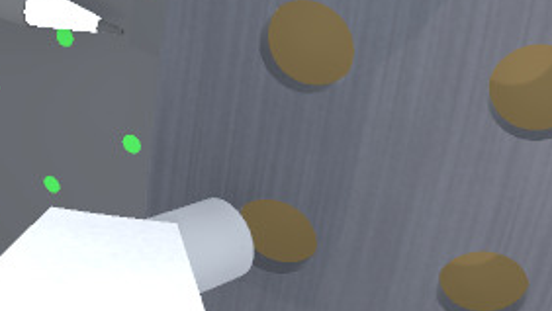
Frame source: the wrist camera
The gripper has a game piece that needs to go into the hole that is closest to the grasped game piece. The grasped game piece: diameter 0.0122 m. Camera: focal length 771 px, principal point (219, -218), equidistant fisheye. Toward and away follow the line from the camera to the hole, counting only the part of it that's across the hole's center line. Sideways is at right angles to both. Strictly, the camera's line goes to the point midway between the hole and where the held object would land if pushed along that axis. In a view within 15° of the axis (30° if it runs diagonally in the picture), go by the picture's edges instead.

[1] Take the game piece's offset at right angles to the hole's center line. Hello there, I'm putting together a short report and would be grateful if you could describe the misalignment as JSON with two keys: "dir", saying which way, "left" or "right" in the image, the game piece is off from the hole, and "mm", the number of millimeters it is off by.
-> {"dir": "left", "mm": 5.3}
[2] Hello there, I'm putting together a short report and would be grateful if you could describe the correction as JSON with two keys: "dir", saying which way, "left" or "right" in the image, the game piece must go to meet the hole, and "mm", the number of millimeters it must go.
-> {"dir": "right", "mm": 5.3}
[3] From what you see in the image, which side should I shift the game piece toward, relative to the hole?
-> The right
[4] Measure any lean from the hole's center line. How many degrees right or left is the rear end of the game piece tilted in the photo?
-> 23° left.
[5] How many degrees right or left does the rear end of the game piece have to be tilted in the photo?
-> 23° right.
